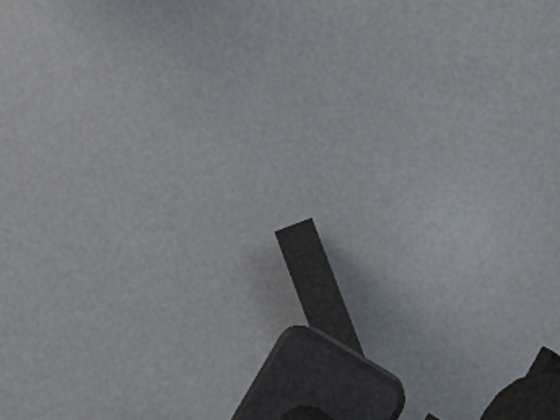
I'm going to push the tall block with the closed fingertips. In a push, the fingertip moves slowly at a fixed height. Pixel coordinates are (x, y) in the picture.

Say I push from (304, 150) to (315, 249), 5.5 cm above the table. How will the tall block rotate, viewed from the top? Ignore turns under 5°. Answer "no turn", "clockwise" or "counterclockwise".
no turn
